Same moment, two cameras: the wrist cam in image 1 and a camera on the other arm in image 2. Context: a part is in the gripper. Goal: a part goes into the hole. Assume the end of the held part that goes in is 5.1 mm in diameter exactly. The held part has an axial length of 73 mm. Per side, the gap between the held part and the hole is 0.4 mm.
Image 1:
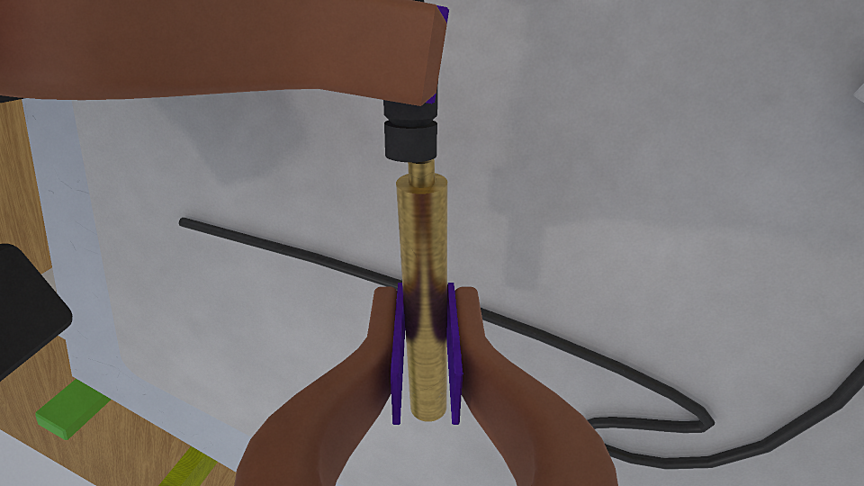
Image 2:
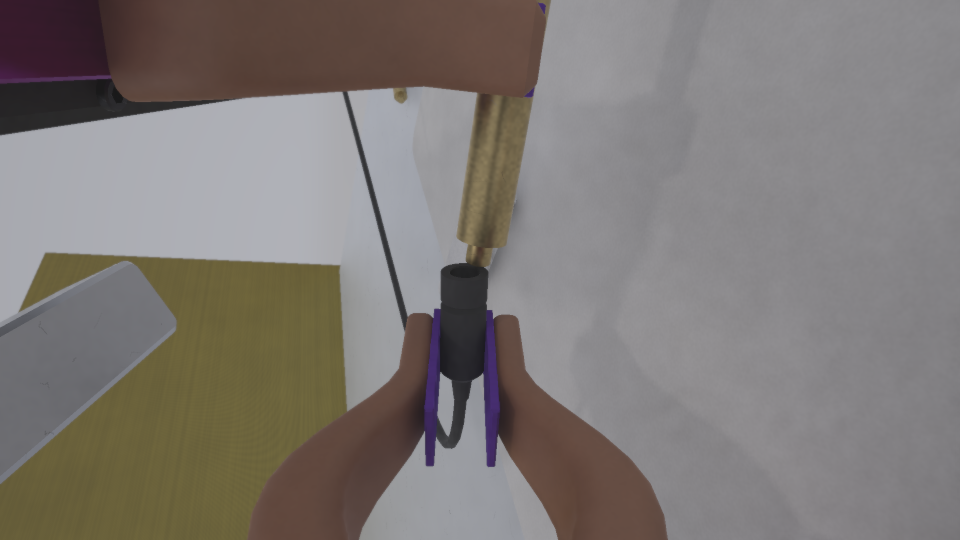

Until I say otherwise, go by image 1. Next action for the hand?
Tilt the part's tail end 7 degrees to the near side, pivoting on its tip. Shift the part 1.9 mm left and 2.5 mm to the near side. Then slide it straight in.
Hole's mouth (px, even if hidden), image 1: x=411, y=155
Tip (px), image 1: x=421, y=158
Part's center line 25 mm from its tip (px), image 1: x=424, y=265
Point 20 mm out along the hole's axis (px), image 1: x=411, y=251
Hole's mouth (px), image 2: x=464, y=271
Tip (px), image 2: x=477, y=262
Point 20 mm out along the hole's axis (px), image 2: x=467, y=171
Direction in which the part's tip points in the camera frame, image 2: [-0.15, 0.93, 0.34]
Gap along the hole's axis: 1.4 mm
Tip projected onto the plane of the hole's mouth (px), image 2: x=477, y=268
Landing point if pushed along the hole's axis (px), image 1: x=421, y=151
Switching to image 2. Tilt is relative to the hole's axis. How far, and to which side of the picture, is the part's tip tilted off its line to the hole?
7° to the left
